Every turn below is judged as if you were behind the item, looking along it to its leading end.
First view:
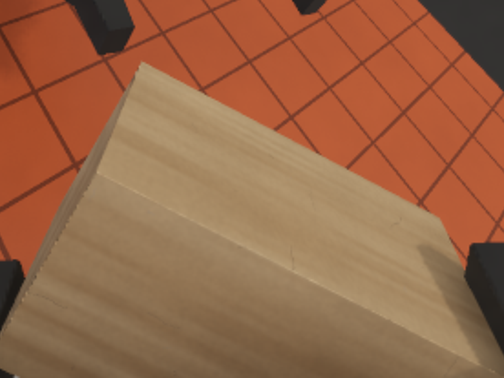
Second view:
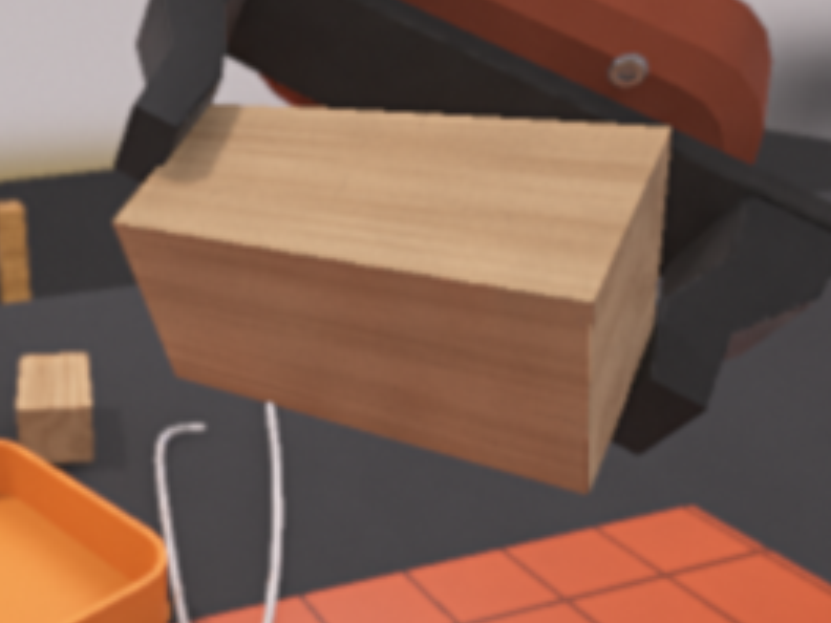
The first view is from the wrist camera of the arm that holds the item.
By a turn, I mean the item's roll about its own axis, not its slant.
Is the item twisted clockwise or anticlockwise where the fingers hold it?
Clockwise

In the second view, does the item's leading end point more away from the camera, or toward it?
Toward
